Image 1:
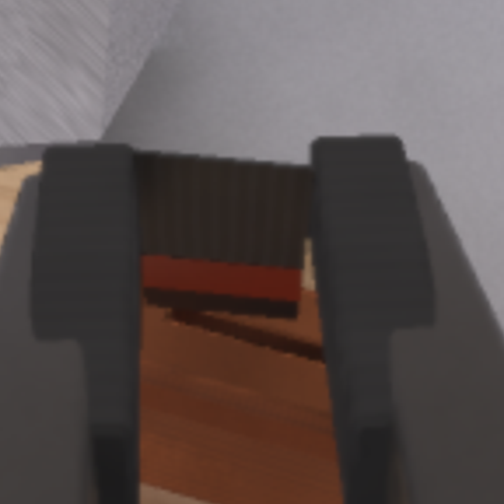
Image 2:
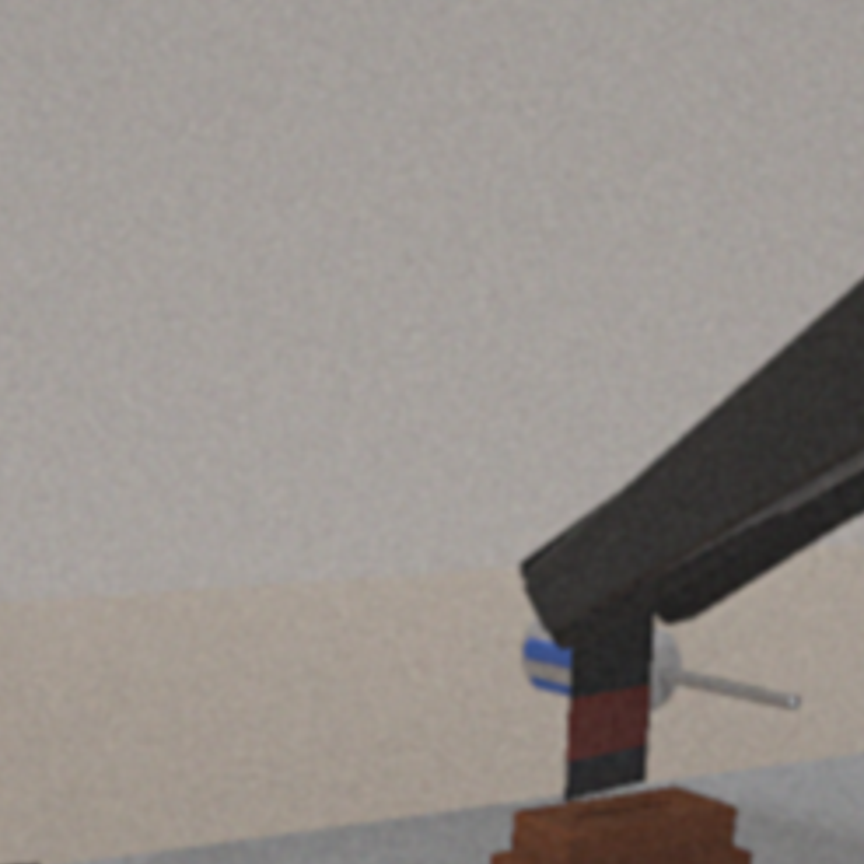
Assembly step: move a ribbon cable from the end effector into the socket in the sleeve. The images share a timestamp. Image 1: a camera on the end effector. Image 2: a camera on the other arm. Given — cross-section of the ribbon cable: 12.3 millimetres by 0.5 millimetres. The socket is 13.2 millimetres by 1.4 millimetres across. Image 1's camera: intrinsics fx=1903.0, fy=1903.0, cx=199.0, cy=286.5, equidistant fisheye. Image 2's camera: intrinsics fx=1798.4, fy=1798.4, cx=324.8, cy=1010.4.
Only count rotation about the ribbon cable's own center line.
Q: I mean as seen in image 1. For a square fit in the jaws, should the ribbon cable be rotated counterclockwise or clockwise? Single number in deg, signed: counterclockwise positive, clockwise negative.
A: 7.9

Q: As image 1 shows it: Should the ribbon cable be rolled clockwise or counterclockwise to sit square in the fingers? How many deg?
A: 7.9° counterclockwise

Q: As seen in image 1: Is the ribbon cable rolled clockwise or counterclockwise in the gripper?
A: Clockwise
